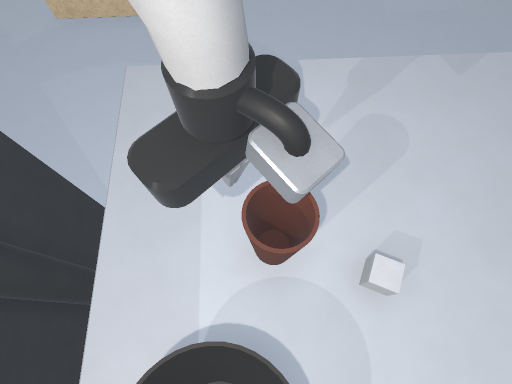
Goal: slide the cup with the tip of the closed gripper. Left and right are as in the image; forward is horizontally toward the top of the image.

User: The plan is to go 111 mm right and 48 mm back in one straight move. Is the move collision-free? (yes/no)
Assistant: no
